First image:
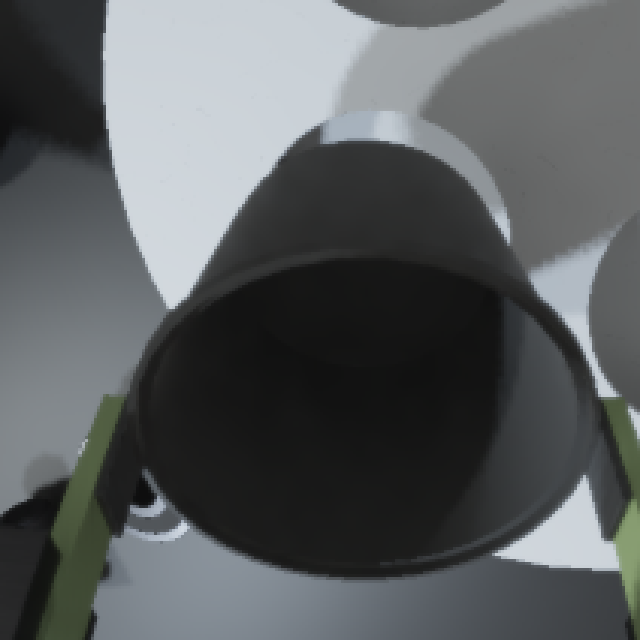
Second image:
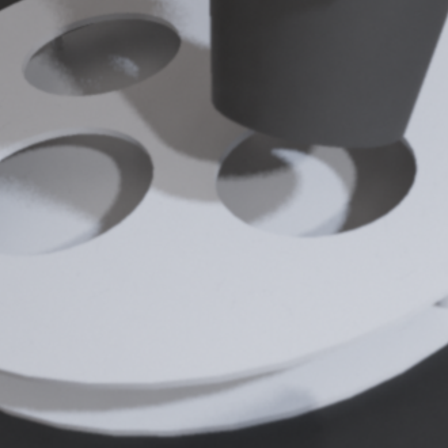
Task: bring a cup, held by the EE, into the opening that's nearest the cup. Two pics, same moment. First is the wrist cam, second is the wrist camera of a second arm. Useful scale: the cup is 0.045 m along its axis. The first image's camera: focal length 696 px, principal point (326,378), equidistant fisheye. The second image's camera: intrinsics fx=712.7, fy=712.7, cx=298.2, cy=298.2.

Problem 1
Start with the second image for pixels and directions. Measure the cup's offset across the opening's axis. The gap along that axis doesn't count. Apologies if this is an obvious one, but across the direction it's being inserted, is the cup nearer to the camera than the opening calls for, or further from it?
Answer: further
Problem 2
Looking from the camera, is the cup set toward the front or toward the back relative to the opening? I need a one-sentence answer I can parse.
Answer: It is set toward the back.
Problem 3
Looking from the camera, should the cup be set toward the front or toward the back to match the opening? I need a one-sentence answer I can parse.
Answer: It should be set toward the front.
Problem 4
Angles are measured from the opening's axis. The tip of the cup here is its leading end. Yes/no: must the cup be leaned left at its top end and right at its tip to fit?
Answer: yes
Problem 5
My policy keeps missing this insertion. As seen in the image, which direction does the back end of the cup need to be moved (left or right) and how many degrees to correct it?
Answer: Left, 14 degrees
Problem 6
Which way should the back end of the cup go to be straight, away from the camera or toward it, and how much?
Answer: Toward the camera, 17 degrees.
